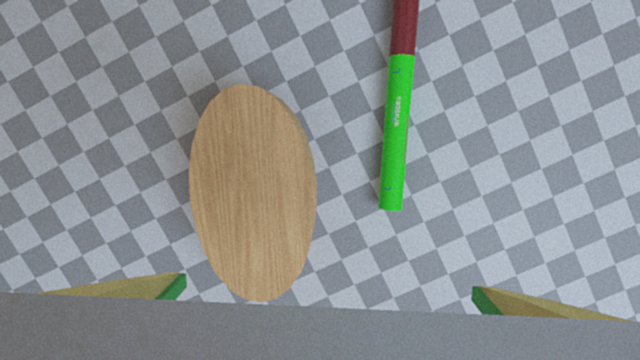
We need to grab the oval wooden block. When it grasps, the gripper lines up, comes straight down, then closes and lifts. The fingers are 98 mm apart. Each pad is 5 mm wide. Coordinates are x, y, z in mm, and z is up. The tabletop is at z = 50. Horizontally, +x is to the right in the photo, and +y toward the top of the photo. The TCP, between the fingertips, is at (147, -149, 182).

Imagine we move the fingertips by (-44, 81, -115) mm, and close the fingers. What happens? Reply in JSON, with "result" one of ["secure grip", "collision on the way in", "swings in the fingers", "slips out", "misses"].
{"result": "slips out"}
